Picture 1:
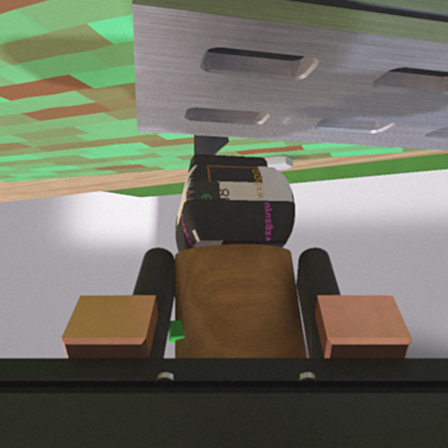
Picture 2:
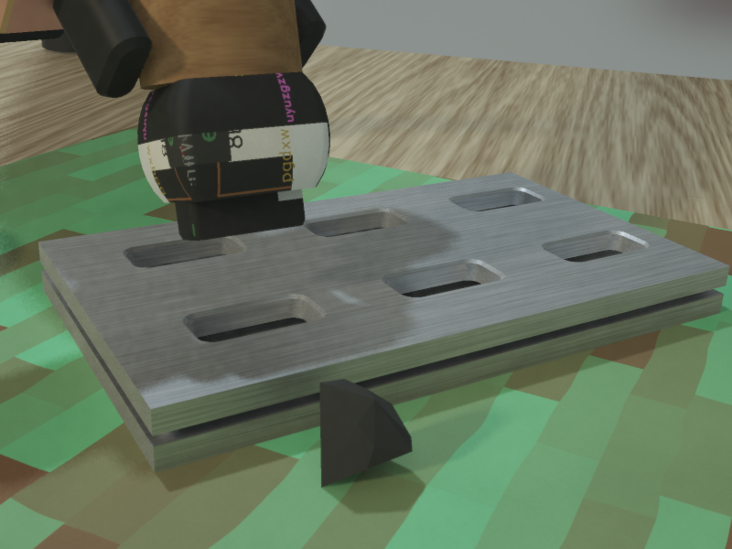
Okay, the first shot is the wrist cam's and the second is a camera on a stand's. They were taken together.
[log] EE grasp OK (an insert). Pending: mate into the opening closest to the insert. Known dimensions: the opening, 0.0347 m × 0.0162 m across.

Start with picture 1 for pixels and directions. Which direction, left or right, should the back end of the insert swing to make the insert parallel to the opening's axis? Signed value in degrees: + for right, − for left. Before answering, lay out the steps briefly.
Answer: Leading end at (227, 163)
50 mm back along its center line: (237, 287)
If it were straight, that would be at (226, 290)
The difference has a component of 9.8 px right
At about 2.73 px/mm, that's 9.8 / 2.73 = 3.6 mm
Its back end leans asin(3.6 / 50) = 4° that way, so its leading end points left
=> -4
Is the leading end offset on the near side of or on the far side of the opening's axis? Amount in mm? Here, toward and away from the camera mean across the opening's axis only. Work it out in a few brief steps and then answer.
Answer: Picture 1: leading end at (227, 163), opening at (226, 116)
Picture 2: leading end at (243, 232), opening at (255, 316)
Let g be the gap along the axis, d the offset away from picture 1's camera, and s the offset to the right in picture 1
s ≈ 0.4 mm
In picture 1 it looks 19.3 mm out along the axis: 0.95 g + 0.32 d = 19.3
In picture 2 it looks 21.9 mm out along the axis: 0.9 g - 0.36 d + 0.25 s = 21.9
Solving: g = 22.1 mm, d = -5.3 mm
=> near side, 5.3 mm
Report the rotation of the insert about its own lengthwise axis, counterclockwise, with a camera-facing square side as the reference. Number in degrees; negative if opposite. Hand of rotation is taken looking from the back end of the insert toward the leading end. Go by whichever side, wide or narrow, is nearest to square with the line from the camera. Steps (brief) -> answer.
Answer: Across its leading end, its midline runs from (191, 161) to (262, 164)
Square to the camera, that would run from (191, 166) to (263, 160)
So it's rolled about 14° clockwise
=> -14
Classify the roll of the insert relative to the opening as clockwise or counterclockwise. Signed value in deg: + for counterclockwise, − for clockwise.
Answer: -1
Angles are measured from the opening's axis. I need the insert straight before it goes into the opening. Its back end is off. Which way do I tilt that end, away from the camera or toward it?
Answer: Away from the camera.
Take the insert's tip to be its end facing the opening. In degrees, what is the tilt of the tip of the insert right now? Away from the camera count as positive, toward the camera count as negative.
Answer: +17°
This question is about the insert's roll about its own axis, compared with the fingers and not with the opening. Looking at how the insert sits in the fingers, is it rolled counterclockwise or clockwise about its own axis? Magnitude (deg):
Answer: clockwise, 13°
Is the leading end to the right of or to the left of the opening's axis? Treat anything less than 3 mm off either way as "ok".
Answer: ok
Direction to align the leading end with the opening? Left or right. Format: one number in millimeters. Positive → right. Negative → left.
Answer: -0.4
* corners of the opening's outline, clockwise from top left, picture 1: (189, 107), (269, 113), (259, 124), (185, 119)
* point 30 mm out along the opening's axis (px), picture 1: (226, 183)
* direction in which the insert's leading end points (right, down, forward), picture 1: [-0.08, -0.84, 0.54]
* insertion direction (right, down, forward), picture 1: [0.00, -0.97, 0.26]
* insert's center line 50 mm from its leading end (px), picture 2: (219, 36)
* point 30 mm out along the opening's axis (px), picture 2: (254, 209)
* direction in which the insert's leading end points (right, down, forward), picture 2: [0.11, 0.99, 0.13]
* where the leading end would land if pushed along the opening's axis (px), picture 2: (245, 309)
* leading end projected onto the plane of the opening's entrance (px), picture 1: (227, 112)
